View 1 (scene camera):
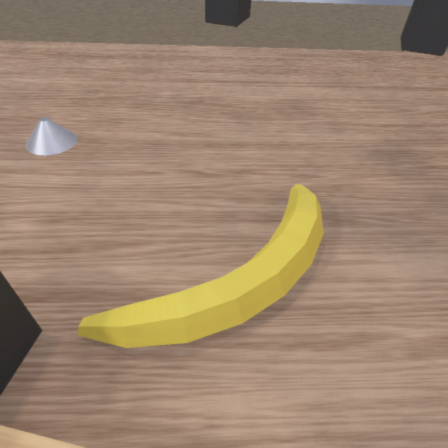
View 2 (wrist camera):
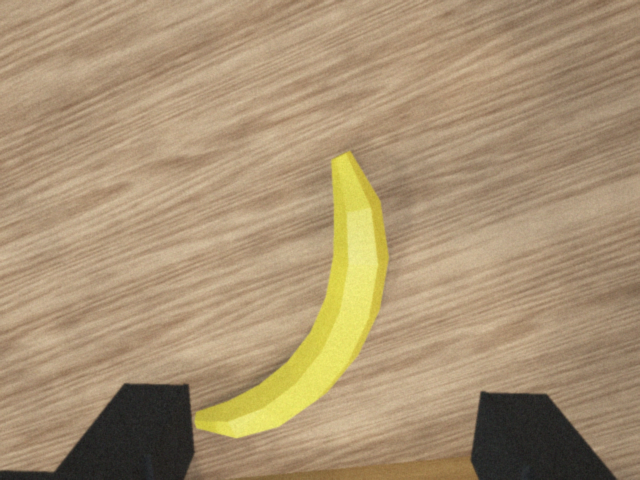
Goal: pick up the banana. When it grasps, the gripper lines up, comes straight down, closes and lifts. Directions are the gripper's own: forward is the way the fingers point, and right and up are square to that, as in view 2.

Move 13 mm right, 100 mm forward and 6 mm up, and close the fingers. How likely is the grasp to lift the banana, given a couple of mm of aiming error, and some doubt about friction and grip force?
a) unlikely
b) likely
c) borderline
c
